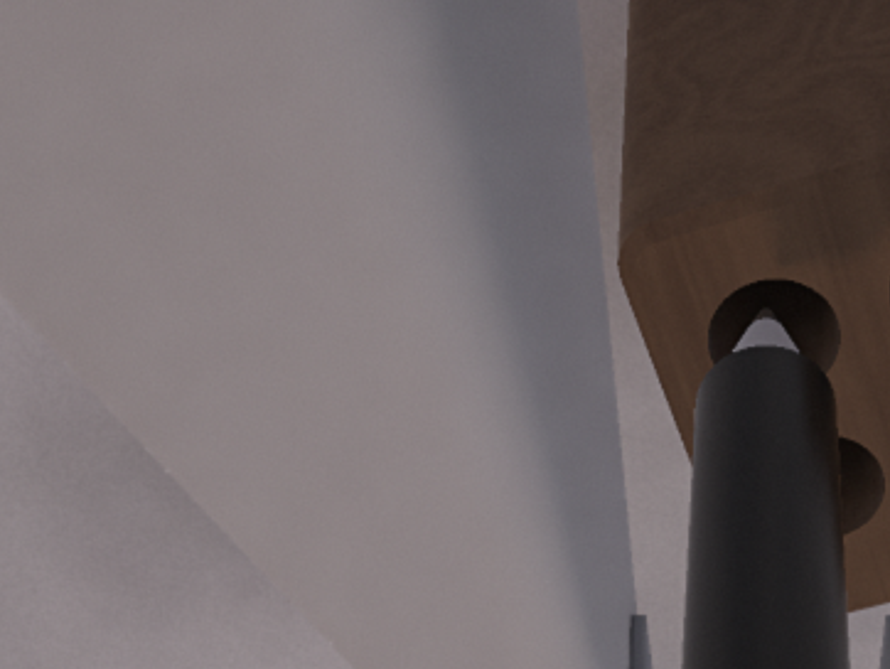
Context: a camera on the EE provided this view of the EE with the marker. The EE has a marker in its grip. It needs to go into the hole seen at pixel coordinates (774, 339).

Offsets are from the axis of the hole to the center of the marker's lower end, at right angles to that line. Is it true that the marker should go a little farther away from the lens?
Yes

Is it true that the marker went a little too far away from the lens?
No

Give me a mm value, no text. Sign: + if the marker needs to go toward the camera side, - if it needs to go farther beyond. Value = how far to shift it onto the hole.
-6.9

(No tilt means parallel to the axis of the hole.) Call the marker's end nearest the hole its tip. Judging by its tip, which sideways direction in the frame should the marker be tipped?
Left

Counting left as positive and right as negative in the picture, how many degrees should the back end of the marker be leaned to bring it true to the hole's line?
-2°

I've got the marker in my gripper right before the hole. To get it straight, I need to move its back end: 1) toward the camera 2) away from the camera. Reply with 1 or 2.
2

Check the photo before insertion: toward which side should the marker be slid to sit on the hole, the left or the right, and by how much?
The right, 0.7 mm

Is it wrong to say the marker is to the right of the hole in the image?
Yes
